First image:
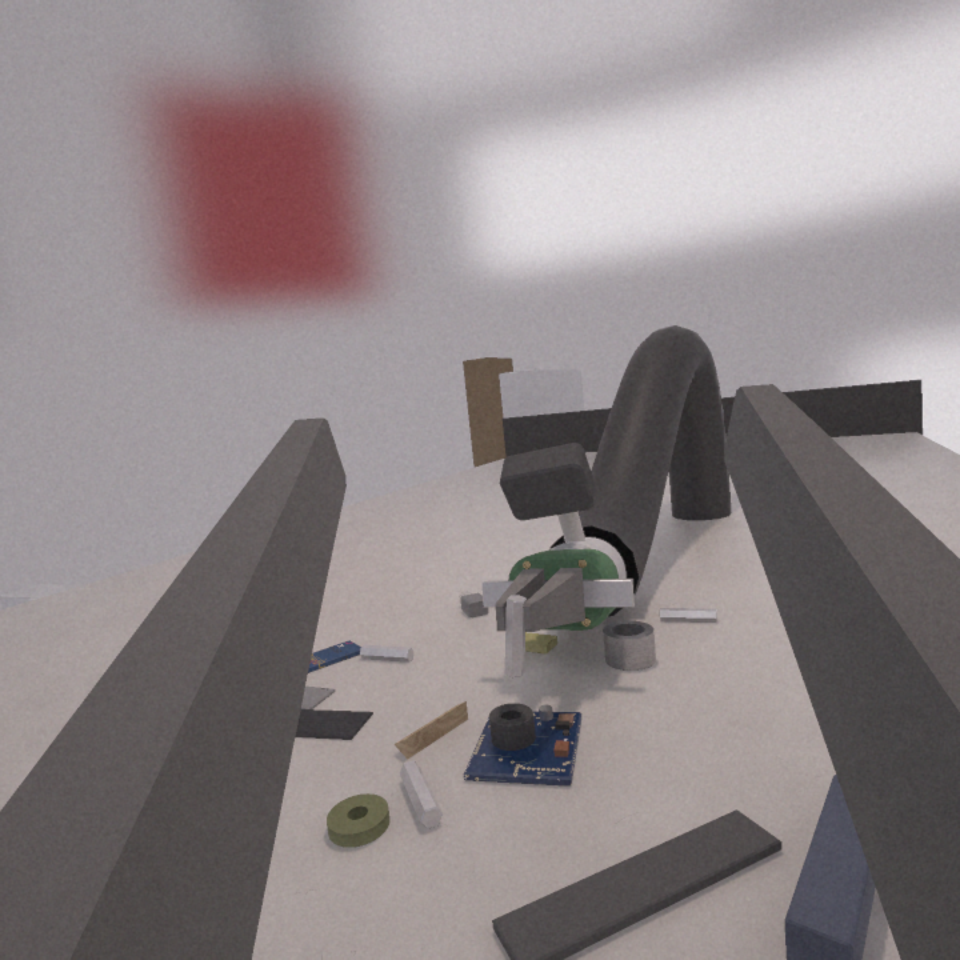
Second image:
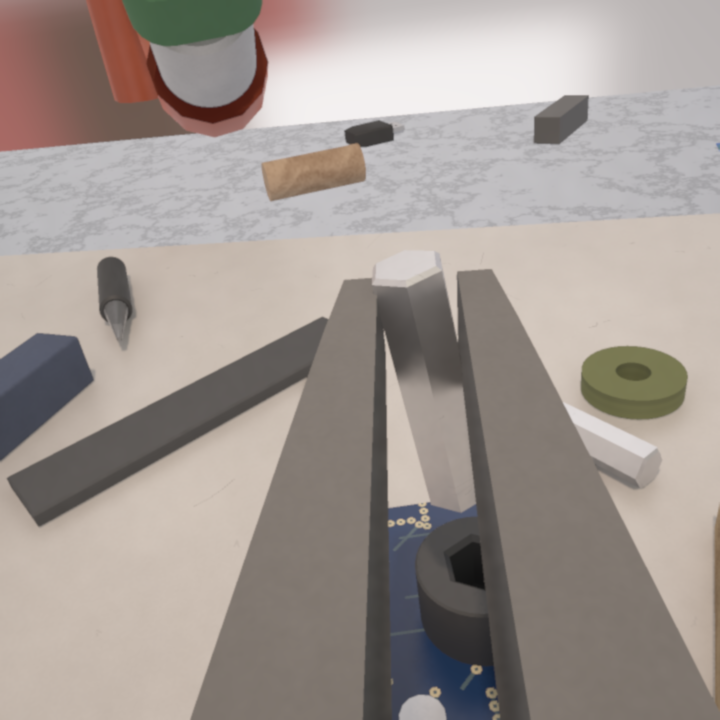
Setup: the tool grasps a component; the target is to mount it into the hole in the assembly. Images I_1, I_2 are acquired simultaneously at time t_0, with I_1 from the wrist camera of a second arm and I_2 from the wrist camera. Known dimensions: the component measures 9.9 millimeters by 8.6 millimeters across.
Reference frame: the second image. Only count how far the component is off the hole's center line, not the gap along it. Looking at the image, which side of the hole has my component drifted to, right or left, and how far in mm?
Left, 3 mm
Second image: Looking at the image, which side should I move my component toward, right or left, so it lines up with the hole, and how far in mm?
Right, 3 mm
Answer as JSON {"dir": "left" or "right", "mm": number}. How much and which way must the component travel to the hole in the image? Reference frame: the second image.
{"dir": "right", "mm": 3}
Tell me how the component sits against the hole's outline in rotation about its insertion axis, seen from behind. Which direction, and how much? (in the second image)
Clockwise, 7 degrees
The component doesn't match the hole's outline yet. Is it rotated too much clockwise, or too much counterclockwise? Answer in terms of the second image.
It's rotated too much clockwise.
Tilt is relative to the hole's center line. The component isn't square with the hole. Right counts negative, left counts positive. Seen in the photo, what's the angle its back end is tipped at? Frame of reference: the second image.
7°
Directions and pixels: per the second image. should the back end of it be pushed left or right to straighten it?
right
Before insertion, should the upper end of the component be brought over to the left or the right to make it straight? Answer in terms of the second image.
right
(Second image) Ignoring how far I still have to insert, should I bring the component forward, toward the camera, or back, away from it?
I should bring it back.
